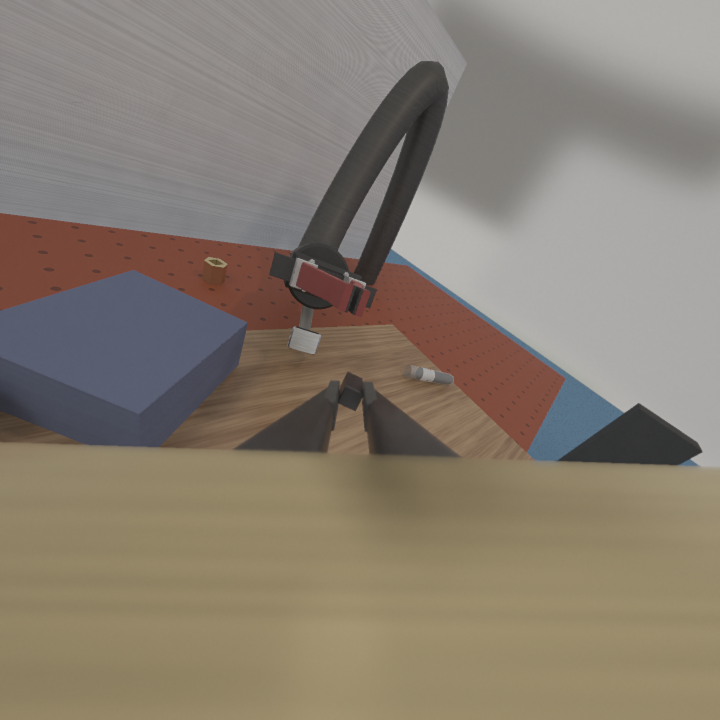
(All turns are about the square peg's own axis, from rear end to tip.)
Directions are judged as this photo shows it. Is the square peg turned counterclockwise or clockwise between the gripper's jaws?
Clockwise

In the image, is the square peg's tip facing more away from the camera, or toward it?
Away

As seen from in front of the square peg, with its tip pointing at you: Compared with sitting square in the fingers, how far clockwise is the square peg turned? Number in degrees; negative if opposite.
-23
